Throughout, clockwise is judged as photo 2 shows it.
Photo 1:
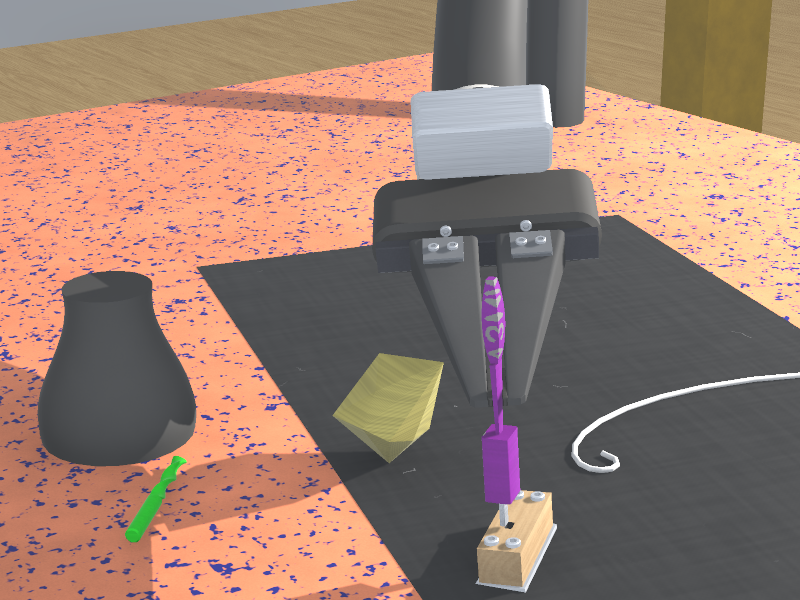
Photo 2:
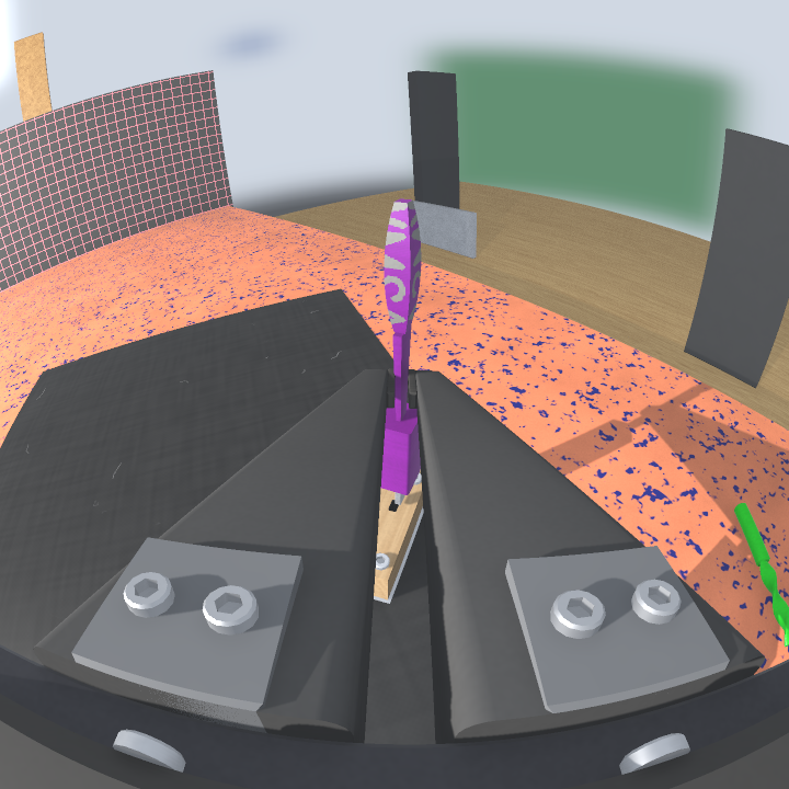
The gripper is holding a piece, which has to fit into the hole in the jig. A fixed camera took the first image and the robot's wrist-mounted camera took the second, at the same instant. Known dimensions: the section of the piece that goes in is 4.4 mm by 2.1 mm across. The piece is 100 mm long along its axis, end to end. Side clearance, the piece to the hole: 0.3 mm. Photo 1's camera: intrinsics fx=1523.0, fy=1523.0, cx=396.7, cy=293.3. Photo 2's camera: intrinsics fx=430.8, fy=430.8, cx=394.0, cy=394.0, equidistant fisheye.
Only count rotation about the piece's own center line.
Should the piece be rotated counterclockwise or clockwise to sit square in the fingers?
counterclockwise
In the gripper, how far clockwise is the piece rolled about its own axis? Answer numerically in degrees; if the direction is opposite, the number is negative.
+20
